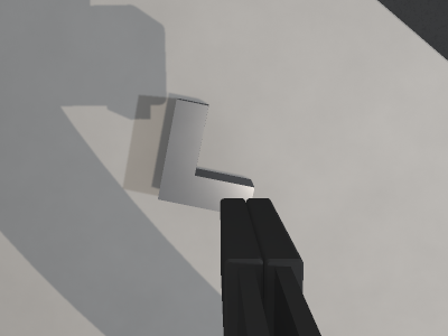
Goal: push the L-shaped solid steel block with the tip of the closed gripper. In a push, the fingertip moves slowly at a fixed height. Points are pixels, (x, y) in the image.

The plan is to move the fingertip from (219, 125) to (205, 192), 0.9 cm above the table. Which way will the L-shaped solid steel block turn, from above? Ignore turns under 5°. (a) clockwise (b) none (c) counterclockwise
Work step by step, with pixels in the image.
In the image, it goes mostly down.
The center of mass is at (198, 166).
The push's line passes right of the center of mass.
Pushing down, right of the center of mass, turns it clockwise.
Answer: a
